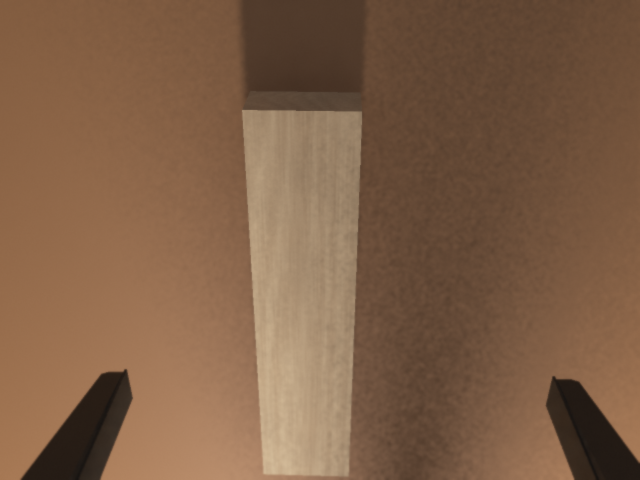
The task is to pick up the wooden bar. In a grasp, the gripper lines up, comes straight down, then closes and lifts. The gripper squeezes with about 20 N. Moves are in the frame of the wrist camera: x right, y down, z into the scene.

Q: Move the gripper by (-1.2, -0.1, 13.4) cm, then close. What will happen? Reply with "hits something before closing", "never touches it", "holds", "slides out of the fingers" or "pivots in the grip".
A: holds
